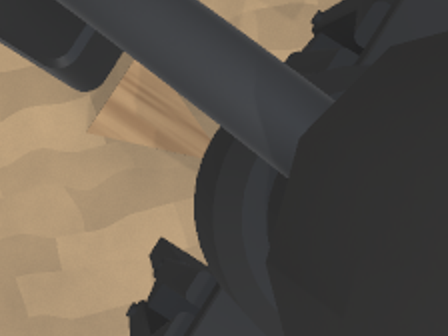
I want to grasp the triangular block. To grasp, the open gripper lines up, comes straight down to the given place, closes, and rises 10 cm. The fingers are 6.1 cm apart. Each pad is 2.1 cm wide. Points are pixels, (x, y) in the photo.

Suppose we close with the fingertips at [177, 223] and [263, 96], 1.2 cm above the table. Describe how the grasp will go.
It's held firmly, and lifts cleanly.
